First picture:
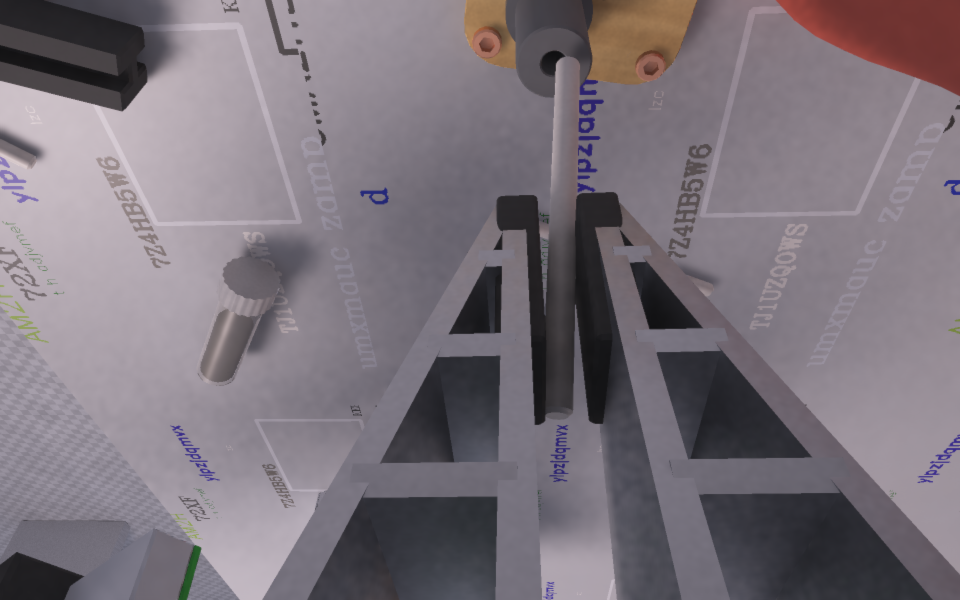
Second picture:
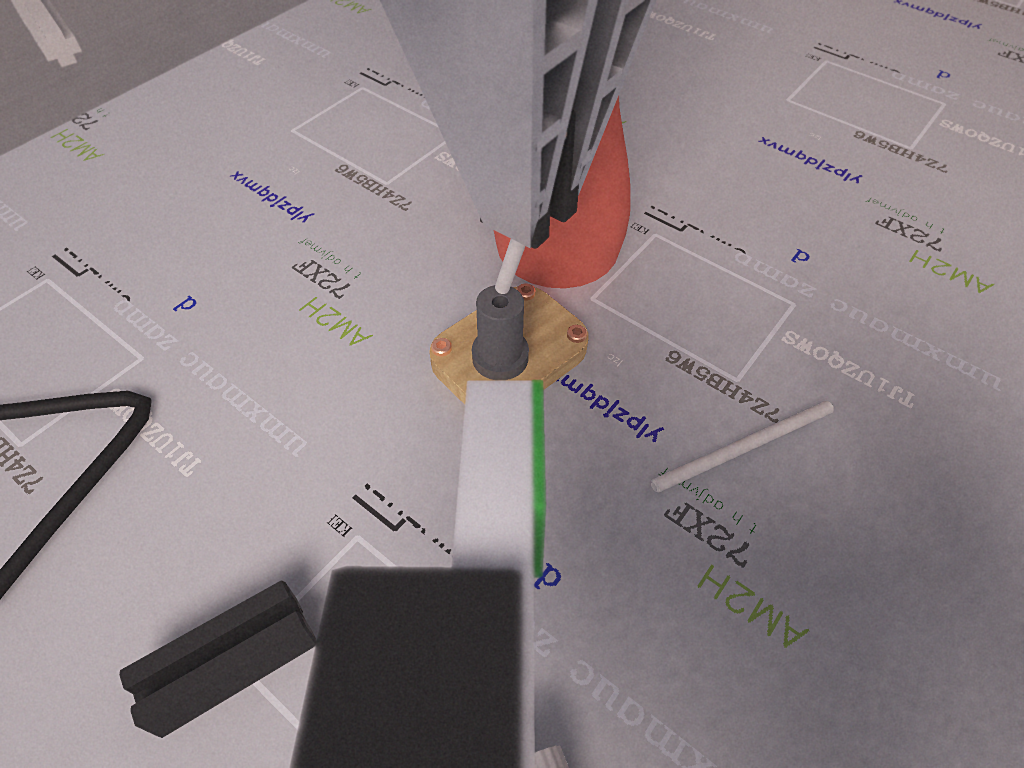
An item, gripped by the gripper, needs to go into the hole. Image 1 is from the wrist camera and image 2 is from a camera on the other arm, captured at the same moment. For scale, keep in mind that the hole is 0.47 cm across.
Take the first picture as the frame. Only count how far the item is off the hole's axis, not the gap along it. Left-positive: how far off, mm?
-2 mm

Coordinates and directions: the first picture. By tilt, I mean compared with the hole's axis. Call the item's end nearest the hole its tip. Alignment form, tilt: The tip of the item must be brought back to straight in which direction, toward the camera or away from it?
The tip must be brought back 15.5° away from the camera.

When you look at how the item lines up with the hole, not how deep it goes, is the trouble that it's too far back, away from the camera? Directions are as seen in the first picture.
No

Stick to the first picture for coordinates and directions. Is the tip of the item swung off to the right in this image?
Yes.

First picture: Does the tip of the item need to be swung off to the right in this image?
No.

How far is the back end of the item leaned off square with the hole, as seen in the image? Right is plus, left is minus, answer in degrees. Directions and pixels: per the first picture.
-6.2°
